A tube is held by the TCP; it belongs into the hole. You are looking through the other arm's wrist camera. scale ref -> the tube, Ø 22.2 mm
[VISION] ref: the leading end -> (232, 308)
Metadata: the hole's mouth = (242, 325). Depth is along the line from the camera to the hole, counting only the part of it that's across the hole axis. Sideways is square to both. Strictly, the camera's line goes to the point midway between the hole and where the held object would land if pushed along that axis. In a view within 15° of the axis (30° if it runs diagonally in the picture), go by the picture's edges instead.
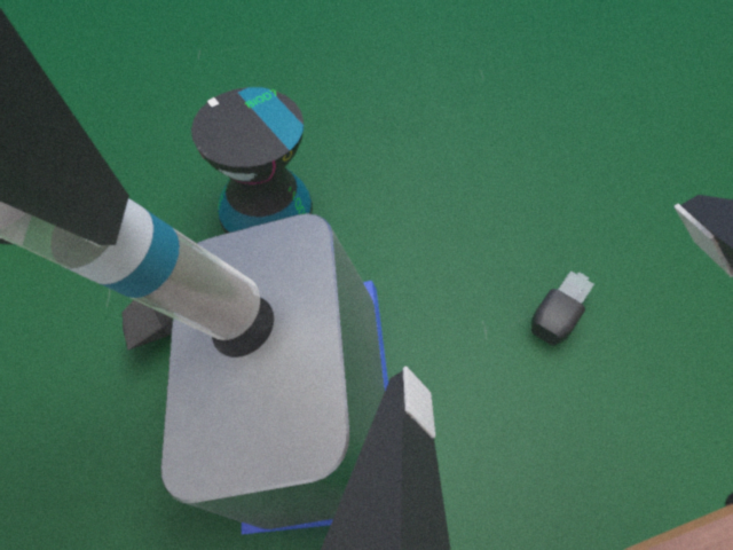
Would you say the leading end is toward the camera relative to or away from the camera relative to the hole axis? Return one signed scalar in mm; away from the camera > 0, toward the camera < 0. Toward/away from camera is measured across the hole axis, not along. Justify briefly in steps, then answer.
Leading end at (232, 308), hole at (242, 325)
Gap along the axis ≈ 7.9 mm
Pushed straight in, it lands at (243, 318)
Its miss has a component of 4.5 px away from the camera
Scale that way ≈ 2.34 px/mm
Offset = 4.5 / 2.34 = 1.9 mm
=> +1.9
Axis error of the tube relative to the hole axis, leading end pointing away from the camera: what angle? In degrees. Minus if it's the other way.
0
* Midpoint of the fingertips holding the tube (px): (67, 222)
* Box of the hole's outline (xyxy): [211, 295, 274, 357]
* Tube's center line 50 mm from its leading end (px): (122, 246)
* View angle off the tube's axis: 40°
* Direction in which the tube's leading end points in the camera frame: [0.38, 0.37, 0.85]
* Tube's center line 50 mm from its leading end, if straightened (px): (144, 223)
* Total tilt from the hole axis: 9°
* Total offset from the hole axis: 2.7 mm
